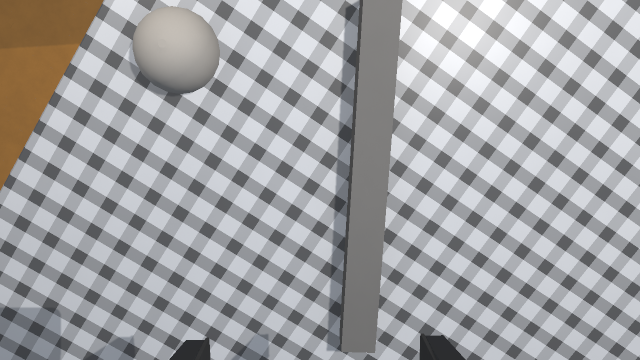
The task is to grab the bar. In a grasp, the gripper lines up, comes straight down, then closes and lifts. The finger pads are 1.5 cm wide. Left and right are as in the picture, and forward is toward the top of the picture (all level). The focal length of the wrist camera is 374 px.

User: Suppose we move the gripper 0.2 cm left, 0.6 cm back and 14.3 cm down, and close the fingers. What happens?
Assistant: A finger hits the bar on the way in.

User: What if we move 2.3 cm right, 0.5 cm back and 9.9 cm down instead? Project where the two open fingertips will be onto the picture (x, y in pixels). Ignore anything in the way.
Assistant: [289, 266] and [412, 264]

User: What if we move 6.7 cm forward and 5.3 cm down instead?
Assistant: [233, 161] and [394, 159]

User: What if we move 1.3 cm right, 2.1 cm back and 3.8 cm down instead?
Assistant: [260, 347] and [421, 343]
